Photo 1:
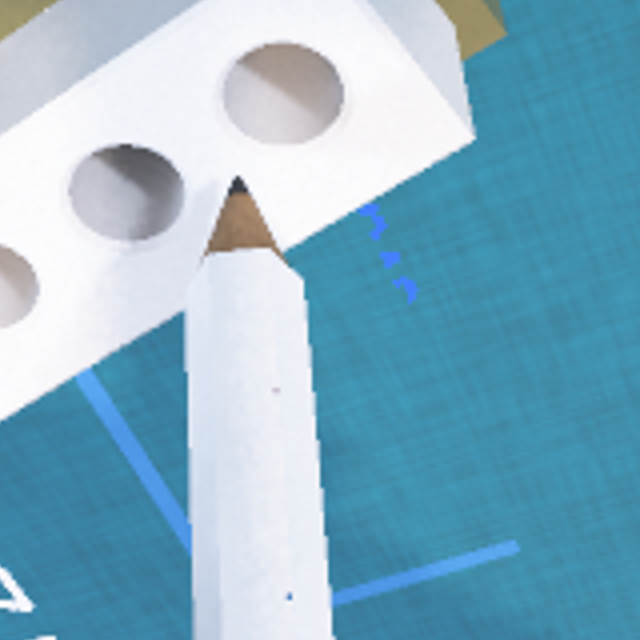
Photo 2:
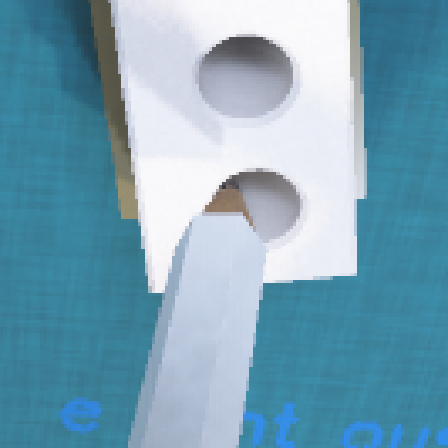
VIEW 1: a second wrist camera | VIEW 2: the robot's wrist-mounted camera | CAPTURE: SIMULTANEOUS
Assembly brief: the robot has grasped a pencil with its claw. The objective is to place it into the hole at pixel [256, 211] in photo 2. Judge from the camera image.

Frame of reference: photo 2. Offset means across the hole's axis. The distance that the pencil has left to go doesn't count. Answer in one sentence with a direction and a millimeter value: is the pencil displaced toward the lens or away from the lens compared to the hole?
It is displaced 7.5 mm toward the lens.

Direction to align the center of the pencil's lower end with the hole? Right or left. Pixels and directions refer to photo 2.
right

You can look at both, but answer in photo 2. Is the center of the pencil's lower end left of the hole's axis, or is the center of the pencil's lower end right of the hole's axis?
left

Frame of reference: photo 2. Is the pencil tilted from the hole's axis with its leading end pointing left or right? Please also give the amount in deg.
right, 8.8°

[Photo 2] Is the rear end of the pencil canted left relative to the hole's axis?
yes

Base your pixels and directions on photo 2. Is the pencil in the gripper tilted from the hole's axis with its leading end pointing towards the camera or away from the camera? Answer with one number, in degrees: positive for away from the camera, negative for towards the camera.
3.5

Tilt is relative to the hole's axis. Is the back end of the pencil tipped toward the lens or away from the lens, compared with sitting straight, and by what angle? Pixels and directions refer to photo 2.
Toward the lens, 3.5°
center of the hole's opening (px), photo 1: (283, 100)
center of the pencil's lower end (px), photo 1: (237, 180)
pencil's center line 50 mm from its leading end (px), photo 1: (262, 613)
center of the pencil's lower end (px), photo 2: (232, 183)
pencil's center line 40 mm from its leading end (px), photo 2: (194, 388)
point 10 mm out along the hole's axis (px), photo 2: (262, 258)
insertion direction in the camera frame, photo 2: [0.05, -0.64, 0.76]
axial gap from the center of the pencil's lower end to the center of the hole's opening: 4.1 mm
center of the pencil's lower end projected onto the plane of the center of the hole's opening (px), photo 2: (230, 164)
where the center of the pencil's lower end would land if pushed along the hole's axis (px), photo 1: (238, 157)

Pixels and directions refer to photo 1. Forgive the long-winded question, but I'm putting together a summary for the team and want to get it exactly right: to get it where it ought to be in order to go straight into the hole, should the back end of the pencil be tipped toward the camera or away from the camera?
Toward

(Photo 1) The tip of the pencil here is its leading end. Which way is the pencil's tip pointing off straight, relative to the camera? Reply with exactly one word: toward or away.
toward

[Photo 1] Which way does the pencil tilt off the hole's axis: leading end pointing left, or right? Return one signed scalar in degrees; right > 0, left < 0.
-2.7

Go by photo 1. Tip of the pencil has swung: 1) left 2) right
1

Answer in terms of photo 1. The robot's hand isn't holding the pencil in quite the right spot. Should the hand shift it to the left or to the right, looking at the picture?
It should shift it to the right.

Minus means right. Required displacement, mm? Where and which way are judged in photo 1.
-4.4 mm
